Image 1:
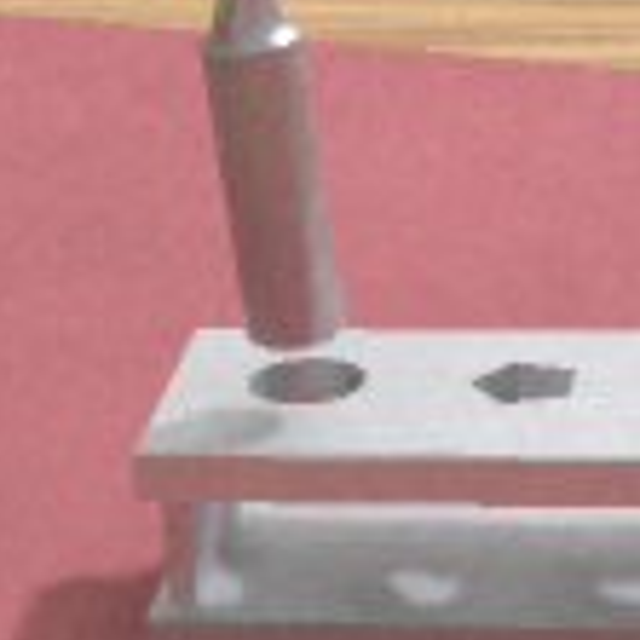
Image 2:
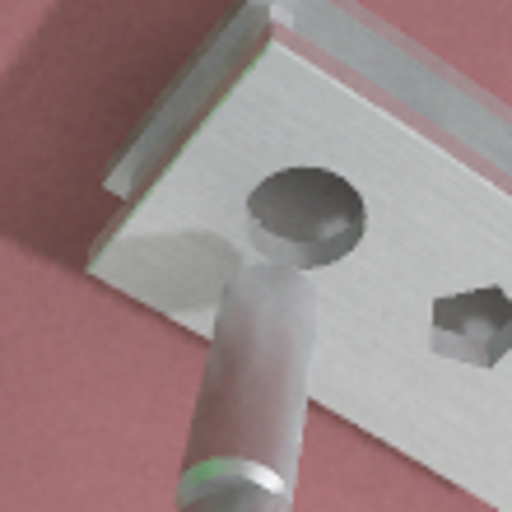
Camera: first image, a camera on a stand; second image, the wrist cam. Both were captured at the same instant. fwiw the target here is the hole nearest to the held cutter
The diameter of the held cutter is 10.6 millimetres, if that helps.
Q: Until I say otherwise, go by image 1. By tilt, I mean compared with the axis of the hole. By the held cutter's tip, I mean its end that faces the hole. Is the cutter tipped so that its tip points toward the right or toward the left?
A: Its tip points toward the right.
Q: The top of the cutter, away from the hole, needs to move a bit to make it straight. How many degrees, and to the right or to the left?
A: 5° to the right
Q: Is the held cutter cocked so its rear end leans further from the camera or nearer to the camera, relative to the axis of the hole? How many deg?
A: 1° nearer
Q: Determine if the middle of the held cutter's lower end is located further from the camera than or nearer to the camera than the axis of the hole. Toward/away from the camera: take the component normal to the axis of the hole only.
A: Nearer
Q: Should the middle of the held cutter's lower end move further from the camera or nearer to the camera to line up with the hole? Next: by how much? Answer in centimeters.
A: 0.6 cm further
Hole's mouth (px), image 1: [306, 381]
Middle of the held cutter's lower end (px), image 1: [297, 337]
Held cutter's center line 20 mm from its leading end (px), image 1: [269, 162]
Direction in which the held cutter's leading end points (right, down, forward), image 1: [0.15, 0.91, 0.38]
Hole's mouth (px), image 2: [304, 218]
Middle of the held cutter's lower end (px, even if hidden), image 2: [271, 299]
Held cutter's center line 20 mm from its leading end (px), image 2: [250, 411]
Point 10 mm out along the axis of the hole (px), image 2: [304, 268]
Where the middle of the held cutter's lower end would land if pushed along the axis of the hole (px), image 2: [273, 261]
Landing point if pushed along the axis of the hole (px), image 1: [301, 404]
